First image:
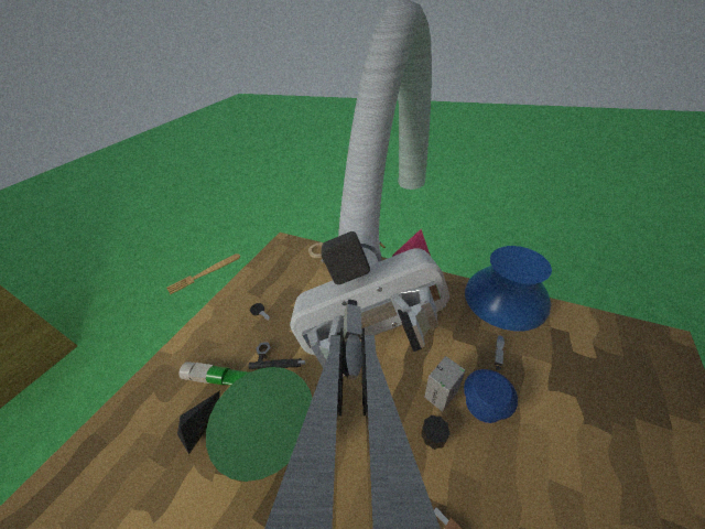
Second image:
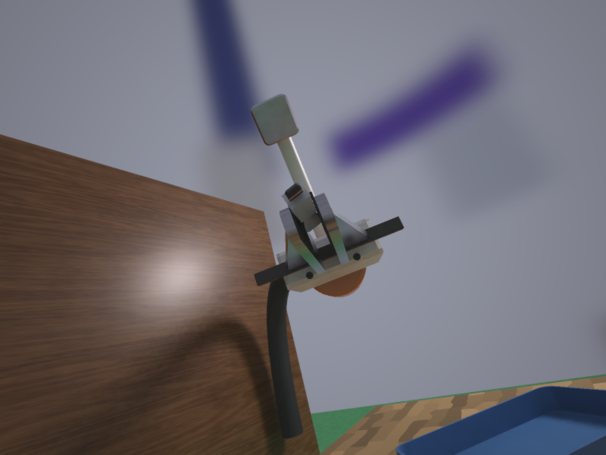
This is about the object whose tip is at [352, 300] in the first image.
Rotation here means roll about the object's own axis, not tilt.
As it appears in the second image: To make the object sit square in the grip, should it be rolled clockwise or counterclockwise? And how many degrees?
Clockwise, 17°
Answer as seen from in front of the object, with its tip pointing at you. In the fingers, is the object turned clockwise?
No
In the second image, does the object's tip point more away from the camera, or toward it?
Toward
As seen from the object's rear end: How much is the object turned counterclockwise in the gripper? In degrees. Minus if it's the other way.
-17
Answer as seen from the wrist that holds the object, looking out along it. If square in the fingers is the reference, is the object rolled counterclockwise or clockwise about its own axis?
Clockwise
